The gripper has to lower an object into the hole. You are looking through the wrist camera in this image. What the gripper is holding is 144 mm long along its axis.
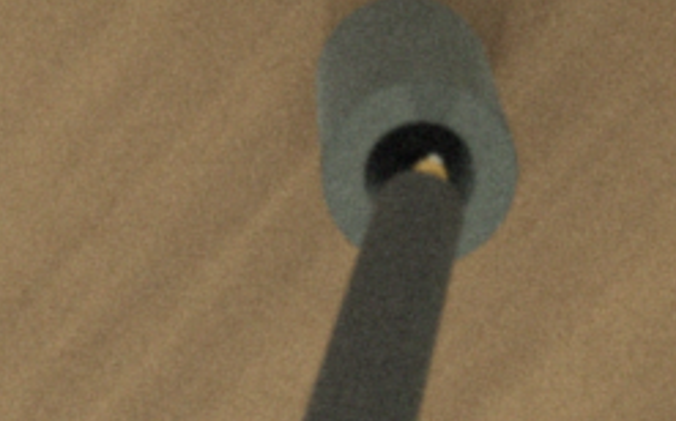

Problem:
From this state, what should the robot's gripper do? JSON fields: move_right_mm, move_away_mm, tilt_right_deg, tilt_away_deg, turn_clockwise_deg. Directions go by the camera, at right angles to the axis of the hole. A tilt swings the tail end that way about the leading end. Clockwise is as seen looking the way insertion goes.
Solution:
{"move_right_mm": -2.1, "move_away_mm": 1.8, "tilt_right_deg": 8, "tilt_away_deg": 1, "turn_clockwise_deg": 0}
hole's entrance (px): [420, 176]
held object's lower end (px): [434, 159]
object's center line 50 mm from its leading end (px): [395, 298]
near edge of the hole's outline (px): [409, 121]
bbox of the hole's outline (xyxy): [363, 120, 476, 230]
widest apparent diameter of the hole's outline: 114 px
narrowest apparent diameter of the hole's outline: 109 px
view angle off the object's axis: 18°
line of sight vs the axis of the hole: 17°
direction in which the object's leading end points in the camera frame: [0.14, -0.46, 0.88]
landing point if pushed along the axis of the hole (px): [434, 159]
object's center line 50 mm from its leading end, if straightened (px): [463, 296]
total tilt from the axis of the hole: 8°
